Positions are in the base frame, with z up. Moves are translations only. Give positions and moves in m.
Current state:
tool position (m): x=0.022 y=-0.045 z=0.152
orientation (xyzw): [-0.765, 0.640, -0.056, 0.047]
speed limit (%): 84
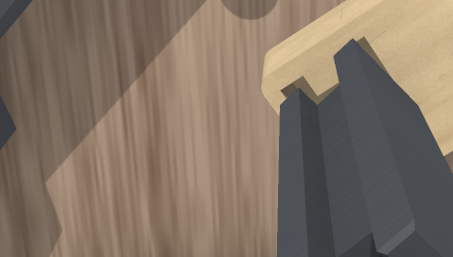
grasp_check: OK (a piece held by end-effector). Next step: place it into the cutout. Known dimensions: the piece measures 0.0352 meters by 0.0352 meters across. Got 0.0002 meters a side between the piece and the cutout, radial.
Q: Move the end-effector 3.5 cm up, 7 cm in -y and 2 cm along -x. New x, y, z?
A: x=0.002 y=-0.115 z=0.187
